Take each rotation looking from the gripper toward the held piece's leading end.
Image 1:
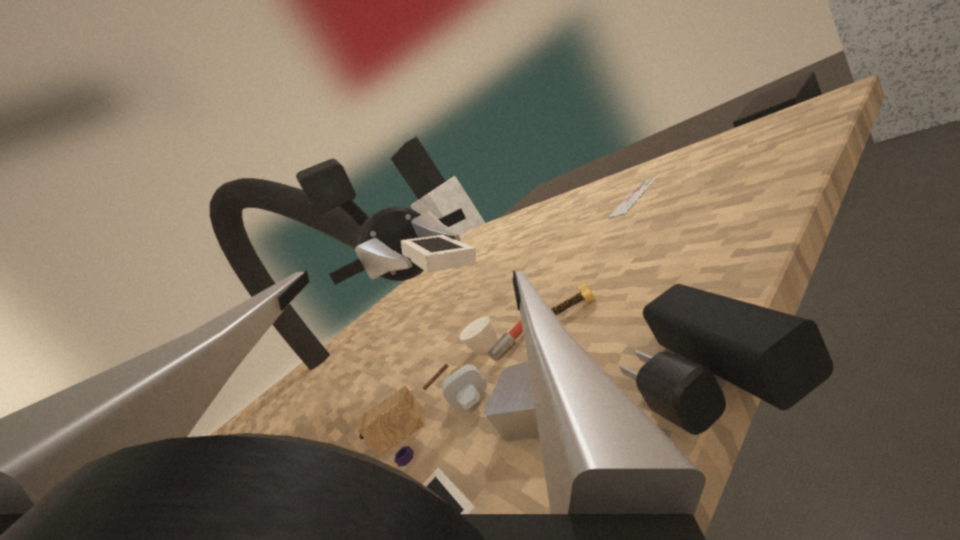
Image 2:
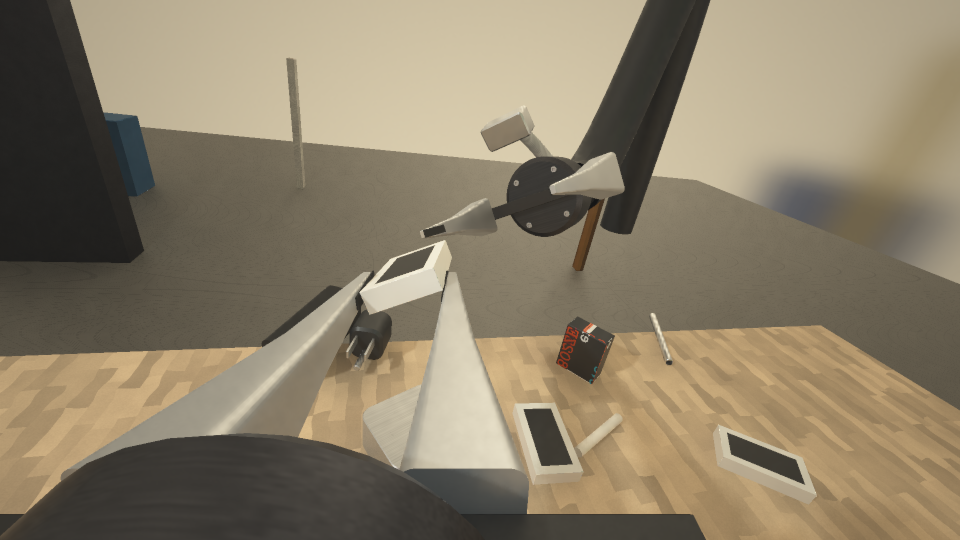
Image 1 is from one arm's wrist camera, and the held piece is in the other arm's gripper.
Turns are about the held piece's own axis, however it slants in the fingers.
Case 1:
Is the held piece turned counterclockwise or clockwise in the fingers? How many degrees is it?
19.2° counterclockwise
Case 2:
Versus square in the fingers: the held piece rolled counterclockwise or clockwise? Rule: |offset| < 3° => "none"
Counterclockwise
